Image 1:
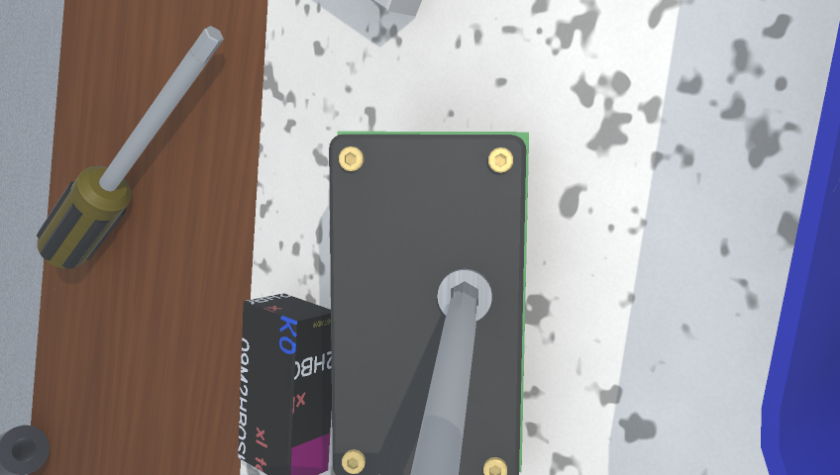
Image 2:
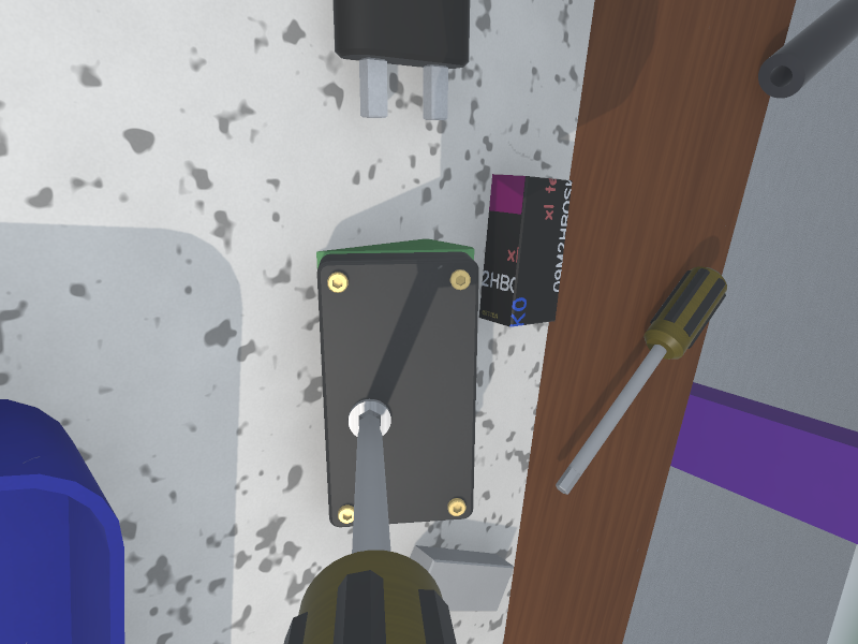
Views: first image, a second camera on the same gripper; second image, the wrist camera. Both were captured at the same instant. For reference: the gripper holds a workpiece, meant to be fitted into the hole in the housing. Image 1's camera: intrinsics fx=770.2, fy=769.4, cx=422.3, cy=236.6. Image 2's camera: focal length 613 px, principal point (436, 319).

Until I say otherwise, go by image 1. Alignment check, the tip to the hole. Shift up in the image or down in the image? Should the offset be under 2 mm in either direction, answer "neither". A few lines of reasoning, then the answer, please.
Tip at (463, 305), hole at (464, 296)
Gap along the axis ≈ 4.6 mm
Pushed straight in, it lands at (464, 300)
Its miss has a component of 4.0 px down in the image
Scale that way ≈ 4.38 px/mm
Offset = 4.0 / 4.38 = 0.9 mm
So: neither
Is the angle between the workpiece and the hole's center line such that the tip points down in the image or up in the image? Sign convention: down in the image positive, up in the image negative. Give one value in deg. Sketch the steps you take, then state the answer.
Tip at (463, 305)
50 mm back along its center line: (444, 419)
If it were straight, that would be at (441, 375)
The difference has a component of 44.7 px down in the image
At about 6.22 px/mm, that's 44.7 / 6.22 = 7.2 mm
Its rear end leans asin(7.2 / 50) = 8° that way, so its tip points up in the image
So: -8
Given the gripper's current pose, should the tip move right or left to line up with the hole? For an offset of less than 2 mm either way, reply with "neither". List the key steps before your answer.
Tip at (463, 305), hole at (464, 296)
Gap along the axis ≈ 4.6 mm
Pushed straight in, it lands at (464, 300)
Its miss has a component of 0.3 px right
Scale that way ≈ 4.47 px/mm
Offset = 0.3 / 4.47 = 0.1 mm
So: neither
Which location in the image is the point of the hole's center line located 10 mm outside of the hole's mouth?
(461, 306)
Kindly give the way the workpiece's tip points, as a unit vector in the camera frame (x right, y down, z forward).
[0.11, -0.27, 0.96]
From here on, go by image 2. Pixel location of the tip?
(369, 424)
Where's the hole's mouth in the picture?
(369, 420)
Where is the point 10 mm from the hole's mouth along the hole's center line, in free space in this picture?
(370, 436)
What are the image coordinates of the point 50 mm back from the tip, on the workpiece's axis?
(370, 501)
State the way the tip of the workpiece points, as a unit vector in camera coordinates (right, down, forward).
[-0.11, -0.13, 0.98]
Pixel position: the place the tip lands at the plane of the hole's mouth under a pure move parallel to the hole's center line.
(369, 417)
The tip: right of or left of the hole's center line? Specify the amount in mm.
left, 0.1 mm
